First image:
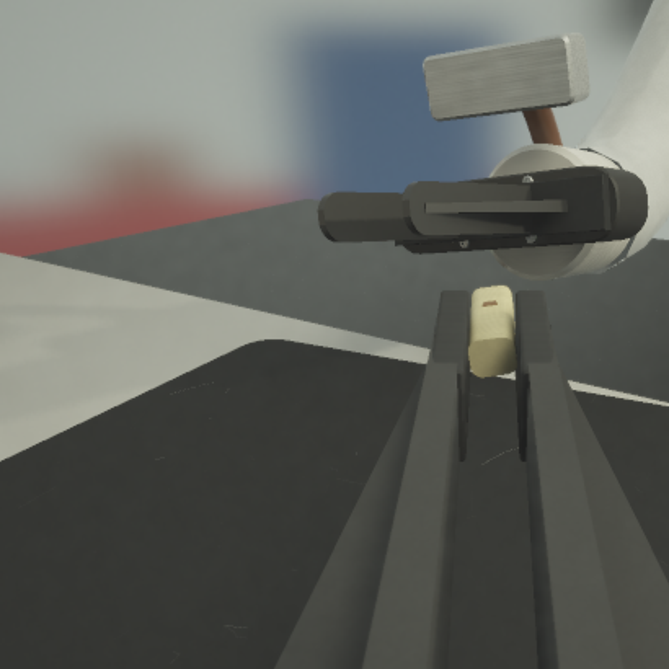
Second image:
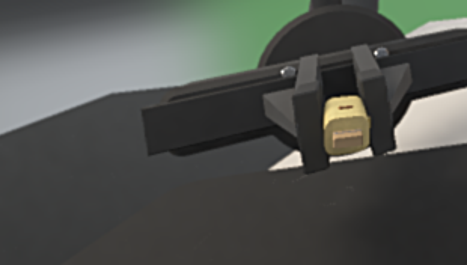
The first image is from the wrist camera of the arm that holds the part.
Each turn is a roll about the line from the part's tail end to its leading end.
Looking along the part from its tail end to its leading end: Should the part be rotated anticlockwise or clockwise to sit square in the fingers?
Clockwise

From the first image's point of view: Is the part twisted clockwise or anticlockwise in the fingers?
Anticlockwise

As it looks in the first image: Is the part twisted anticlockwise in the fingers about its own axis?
Yes

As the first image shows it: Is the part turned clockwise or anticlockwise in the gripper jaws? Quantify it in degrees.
Anticlockwise, 8 degrees
